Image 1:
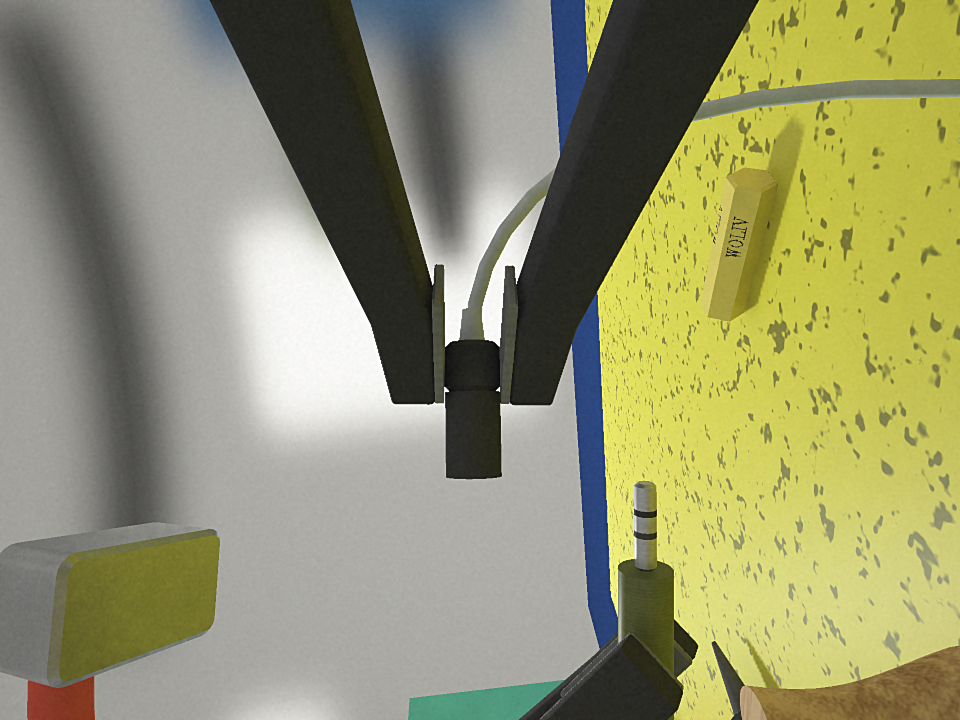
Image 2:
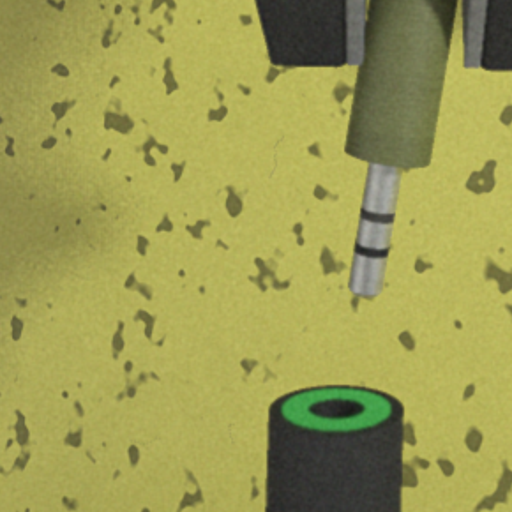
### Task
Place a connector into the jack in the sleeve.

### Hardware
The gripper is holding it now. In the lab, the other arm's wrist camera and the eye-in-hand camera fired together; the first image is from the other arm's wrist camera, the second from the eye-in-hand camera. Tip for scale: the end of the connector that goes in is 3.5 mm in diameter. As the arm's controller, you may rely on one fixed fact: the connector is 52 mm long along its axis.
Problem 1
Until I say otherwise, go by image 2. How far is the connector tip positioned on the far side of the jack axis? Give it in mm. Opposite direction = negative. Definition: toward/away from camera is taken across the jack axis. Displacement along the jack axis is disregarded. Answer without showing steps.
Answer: 29.6

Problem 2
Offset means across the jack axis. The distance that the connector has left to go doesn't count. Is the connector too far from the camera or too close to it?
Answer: Too far from the camera, by 29.6 mm.

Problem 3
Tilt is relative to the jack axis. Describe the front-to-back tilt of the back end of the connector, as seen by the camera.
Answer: Leaning toward the camera

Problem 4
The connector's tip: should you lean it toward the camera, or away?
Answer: toward

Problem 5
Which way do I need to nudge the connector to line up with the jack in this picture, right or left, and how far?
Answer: Left, 2.0 mm

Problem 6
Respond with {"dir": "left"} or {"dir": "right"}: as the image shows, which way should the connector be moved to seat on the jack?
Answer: {"dir": "left"}

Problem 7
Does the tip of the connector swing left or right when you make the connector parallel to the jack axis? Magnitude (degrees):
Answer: 7.9° right

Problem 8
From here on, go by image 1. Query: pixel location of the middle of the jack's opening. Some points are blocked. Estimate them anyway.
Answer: [473, 476]

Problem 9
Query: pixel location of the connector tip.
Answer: [645, 482]

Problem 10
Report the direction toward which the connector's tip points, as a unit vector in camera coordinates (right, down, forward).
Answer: [-0.02, -1.00, -0.06]

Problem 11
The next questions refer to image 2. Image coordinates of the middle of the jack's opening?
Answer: [336, 408]

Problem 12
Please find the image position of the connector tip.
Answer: [364, 293]

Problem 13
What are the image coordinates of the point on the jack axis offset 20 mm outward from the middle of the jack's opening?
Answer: [344, 134]

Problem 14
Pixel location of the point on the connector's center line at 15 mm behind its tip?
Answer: [388, 146]

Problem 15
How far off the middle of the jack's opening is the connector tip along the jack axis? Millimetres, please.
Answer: 0.3 mm

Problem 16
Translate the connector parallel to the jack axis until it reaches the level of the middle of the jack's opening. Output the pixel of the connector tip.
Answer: [363, 297]

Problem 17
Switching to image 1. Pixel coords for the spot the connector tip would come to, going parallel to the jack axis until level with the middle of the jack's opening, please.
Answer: [645, 480]

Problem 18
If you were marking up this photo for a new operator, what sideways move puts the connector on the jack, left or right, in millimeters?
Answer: Left, 28.6 mm

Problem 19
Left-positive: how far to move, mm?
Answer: 28.6 mm
